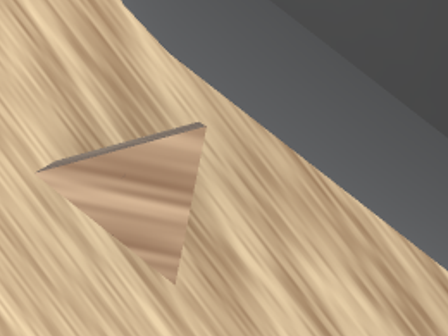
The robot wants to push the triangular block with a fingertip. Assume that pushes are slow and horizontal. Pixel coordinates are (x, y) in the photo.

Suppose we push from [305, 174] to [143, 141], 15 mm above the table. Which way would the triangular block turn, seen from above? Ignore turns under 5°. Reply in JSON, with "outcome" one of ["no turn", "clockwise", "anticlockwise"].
{"outcome": "anticlockwise"}
